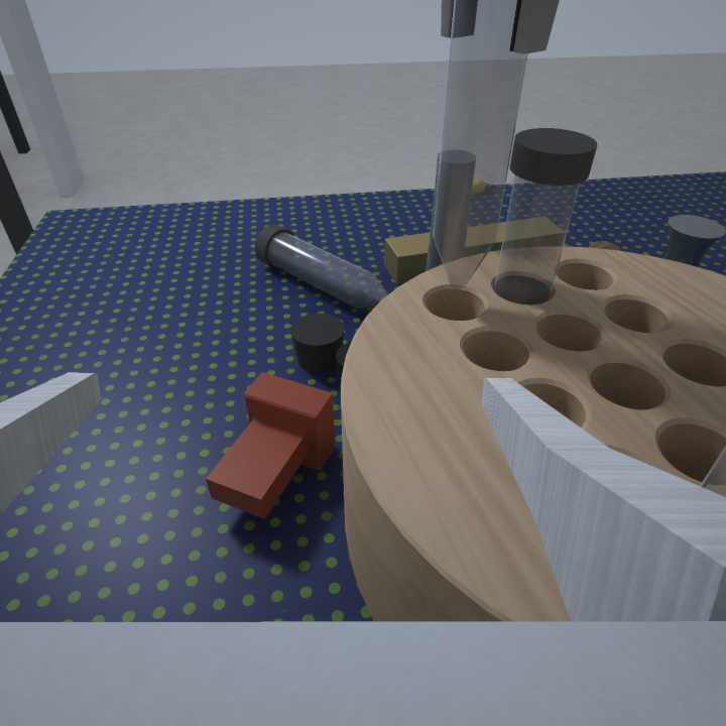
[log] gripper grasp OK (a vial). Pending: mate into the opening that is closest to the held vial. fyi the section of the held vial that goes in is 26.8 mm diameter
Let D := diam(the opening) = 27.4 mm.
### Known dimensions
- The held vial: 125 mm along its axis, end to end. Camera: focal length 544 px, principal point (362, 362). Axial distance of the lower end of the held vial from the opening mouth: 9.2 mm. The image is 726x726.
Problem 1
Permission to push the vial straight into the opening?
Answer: Yes. It's lined up and straight, so push it straight in.
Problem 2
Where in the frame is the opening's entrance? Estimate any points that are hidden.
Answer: (455, 301)
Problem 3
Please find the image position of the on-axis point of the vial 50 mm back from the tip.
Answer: (472, 176)
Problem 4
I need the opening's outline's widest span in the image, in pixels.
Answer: 59 px
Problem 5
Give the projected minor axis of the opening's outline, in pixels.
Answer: 32 px
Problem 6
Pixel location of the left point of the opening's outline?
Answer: (426, 298)
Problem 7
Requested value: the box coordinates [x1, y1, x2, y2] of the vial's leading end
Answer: [450, 281, 465, 289]
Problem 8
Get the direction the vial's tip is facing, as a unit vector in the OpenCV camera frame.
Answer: [0.00, 0.77, 0.64]
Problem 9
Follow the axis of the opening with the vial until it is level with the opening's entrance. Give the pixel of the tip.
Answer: (455, 302)
